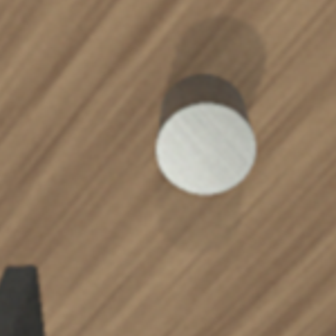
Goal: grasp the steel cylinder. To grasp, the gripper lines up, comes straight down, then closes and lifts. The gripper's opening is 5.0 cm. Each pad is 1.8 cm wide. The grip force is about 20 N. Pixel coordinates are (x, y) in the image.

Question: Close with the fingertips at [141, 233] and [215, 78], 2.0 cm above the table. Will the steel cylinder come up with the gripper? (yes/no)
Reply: yes
